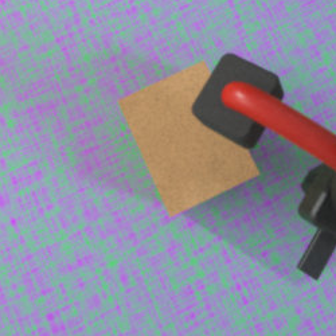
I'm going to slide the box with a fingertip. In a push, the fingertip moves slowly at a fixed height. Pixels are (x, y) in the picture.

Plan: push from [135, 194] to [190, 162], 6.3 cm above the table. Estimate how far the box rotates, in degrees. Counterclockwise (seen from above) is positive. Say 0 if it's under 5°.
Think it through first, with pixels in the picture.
In the picture, it goes mostly right.
The center of mass is at [187, 139].
The push's line passes below the center of mass.
Pushing right, below the center of mass, turns it counterclockwise.
Answer: 26
